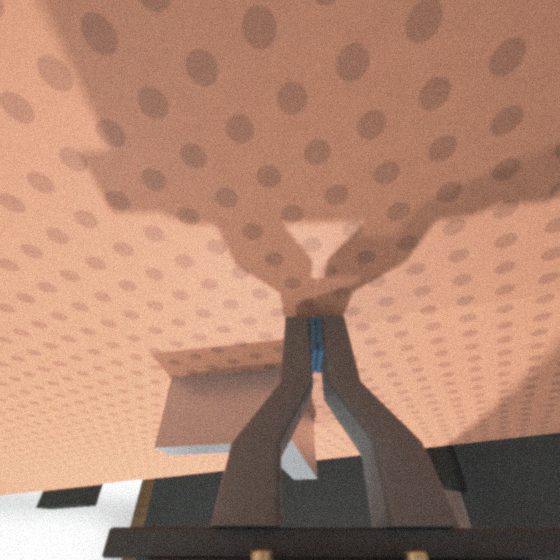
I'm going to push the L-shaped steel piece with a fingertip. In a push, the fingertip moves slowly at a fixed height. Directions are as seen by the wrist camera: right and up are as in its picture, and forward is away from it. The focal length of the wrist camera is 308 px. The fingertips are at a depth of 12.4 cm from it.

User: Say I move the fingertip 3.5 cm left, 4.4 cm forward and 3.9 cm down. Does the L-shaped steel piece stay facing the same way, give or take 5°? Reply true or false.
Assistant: false

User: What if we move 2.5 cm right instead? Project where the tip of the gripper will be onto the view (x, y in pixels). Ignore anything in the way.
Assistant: (376, 329)

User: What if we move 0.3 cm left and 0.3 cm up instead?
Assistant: (307, 321)

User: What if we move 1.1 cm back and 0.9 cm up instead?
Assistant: (317, 308)
